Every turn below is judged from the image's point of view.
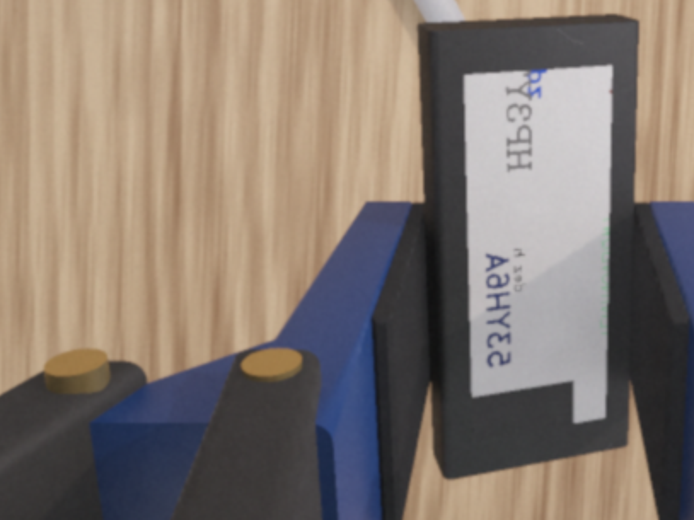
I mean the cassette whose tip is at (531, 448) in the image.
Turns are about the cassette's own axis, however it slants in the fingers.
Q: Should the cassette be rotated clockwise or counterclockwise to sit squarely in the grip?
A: Clockwise
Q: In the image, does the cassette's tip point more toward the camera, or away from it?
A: Away
